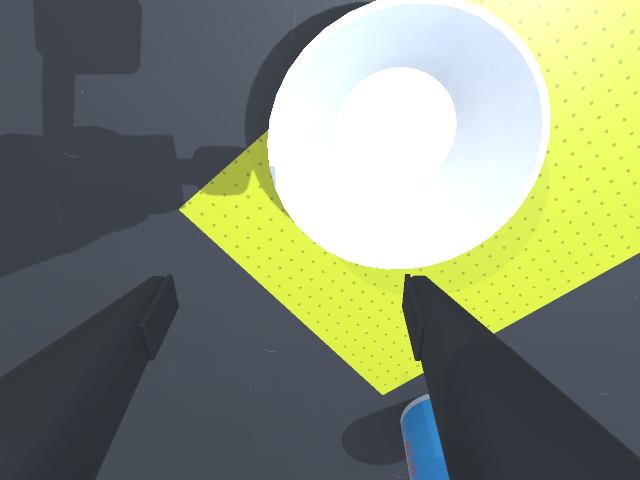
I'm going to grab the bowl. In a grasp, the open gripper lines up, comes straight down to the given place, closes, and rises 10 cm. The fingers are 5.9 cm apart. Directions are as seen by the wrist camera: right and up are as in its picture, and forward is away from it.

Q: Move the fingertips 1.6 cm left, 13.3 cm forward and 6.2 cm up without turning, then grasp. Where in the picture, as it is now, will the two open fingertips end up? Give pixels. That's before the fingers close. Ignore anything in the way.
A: (224, 152) and (330, 151)

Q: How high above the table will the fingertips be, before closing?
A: 1.5 cm

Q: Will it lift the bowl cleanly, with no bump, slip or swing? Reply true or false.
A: false

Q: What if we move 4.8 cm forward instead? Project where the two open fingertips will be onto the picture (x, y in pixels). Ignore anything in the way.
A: (218, 275) and (378, 275)

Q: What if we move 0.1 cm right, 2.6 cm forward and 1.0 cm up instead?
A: (205, 250) and (390, 249)

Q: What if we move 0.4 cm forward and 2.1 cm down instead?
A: (181, 365) and (400, 365)

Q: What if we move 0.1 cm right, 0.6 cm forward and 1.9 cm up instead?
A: (185, 220) and (401, 219)

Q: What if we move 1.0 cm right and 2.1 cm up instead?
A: (215, 211) and (442, 210)

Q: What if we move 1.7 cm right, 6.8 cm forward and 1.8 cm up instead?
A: (270, 229) and (413, 228)

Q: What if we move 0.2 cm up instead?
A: (176, 282) and (403, 281)

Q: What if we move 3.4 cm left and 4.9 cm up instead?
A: (44, 100) and (270, 98)
